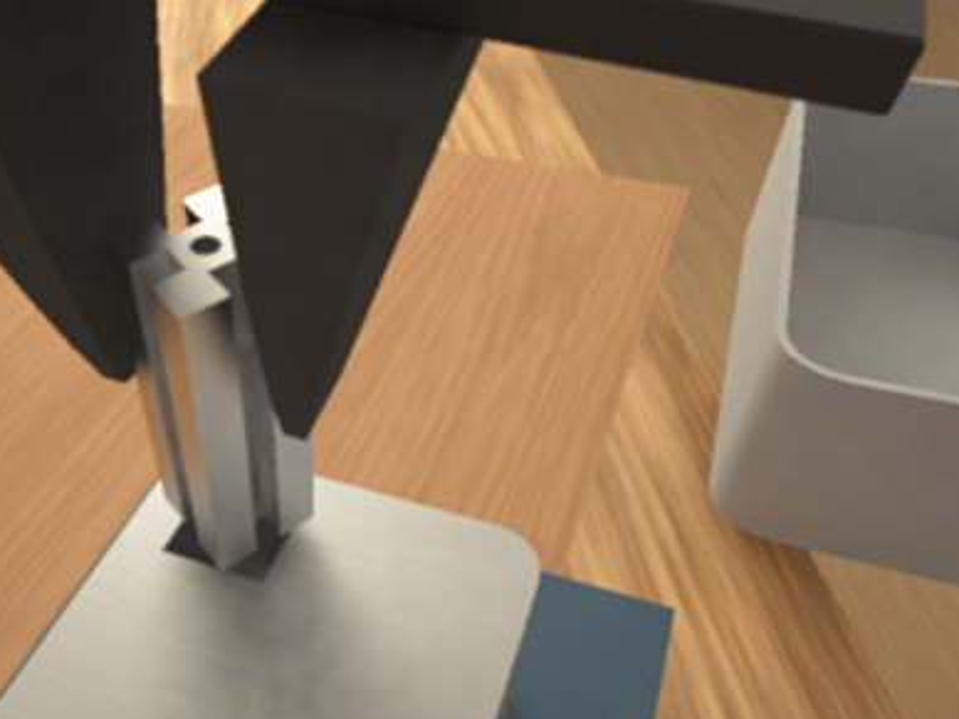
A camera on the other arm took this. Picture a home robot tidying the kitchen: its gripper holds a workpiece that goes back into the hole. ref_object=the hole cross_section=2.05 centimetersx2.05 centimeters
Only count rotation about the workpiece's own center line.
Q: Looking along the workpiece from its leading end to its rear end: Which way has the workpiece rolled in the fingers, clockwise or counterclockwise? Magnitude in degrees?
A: Counterclockwise, 32°
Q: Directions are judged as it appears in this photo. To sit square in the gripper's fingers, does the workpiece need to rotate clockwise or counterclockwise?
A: Counterclockwise
